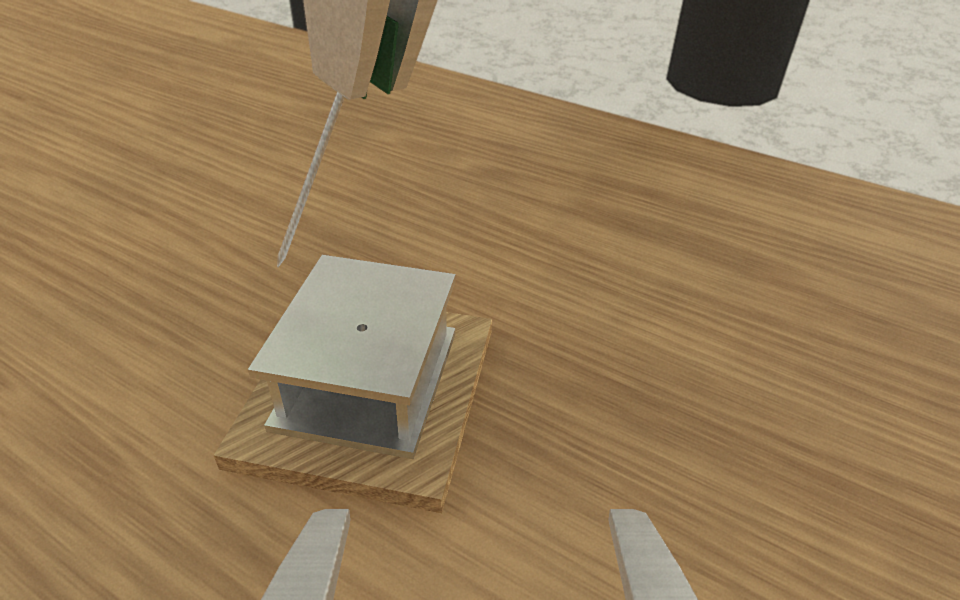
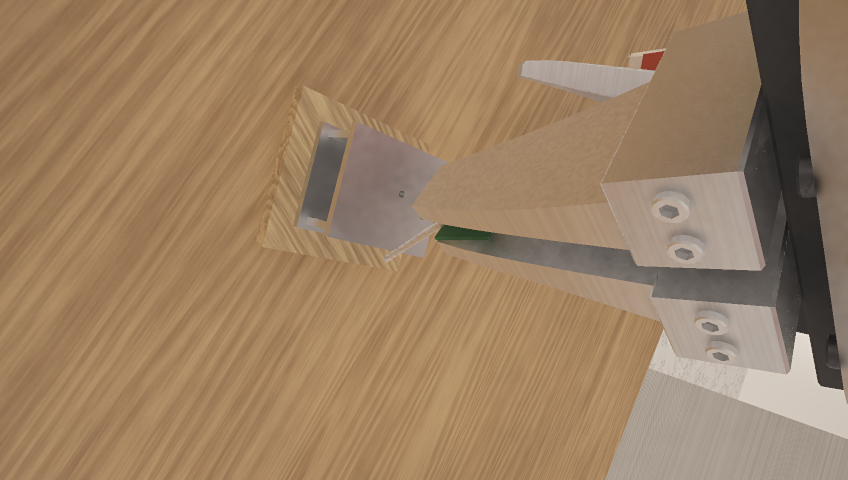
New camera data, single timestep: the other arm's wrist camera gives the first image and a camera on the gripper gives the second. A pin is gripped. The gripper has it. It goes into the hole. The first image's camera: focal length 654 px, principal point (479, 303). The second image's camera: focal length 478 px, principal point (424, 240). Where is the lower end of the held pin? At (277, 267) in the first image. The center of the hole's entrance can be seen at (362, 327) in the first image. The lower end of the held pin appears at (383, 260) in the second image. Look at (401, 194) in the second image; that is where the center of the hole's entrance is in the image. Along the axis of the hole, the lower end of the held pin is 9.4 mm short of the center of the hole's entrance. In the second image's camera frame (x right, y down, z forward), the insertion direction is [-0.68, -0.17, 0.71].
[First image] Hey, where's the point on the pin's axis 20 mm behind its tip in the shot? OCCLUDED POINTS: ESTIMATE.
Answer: (301, 201)
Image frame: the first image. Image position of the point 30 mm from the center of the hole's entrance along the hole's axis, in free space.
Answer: (350, 236)
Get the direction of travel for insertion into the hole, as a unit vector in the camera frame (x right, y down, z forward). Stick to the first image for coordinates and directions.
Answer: [-0.03, 0.76, 0.65]
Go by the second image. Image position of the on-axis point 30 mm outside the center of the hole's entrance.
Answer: (457, 203)
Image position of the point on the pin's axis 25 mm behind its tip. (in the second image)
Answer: (406, 246)
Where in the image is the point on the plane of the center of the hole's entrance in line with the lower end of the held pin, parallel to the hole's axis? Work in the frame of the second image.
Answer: (368, 255)
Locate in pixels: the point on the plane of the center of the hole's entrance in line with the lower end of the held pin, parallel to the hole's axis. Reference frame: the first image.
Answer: (283, 293)
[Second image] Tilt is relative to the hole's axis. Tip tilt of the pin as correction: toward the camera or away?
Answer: As correction, the tip should be tilted 26° toward the camera.
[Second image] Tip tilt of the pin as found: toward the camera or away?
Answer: As found, the tip is tilted 26° away from the camera.
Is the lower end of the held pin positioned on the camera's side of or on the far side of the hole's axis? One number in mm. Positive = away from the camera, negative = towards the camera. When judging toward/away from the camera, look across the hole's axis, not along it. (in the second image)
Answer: -9
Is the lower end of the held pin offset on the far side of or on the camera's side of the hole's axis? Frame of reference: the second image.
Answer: Camera's side
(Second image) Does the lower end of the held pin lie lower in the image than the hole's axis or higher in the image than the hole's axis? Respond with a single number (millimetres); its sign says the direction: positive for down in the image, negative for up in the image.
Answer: +26
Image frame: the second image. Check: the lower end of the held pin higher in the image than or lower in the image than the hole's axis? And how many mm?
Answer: Lower, 26 mm
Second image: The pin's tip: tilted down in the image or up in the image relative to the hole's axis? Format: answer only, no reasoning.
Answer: Down
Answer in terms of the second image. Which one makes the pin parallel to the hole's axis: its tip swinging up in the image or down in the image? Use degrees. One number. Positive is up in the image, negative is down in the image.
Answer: +19
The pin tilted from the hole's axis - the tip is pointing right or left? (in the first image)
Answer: Left
